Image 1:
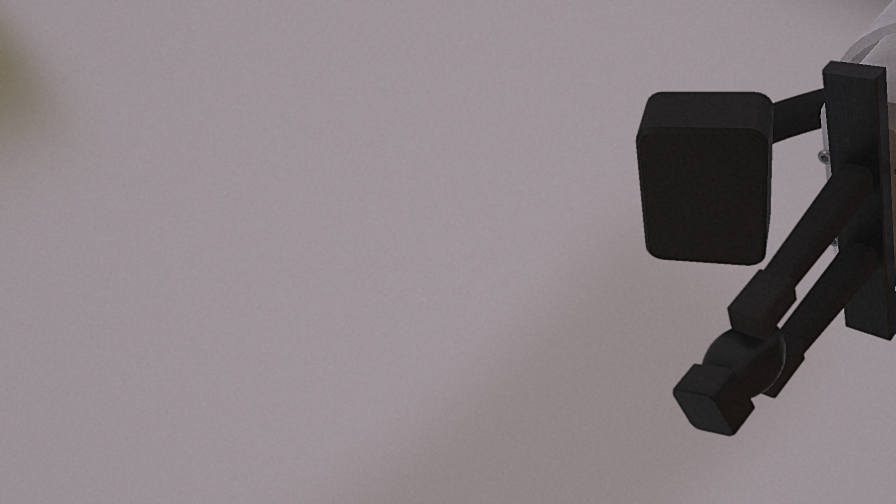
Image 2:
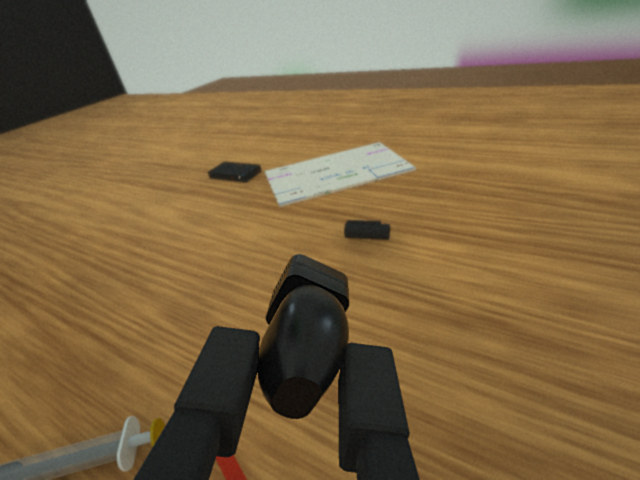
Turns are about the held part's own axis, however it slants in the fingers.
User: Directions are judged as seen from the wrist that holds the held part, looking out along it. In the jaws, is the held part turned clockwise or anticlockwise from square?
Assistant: clockwise

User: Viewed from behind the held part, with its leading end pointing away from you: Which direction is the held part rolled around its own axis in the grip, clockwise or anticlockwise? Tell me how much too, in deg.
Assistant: 20 degrees clockwise

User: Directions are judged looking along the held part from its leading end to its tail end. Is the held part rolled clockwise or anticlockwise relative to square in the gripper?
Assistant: anticlockwise
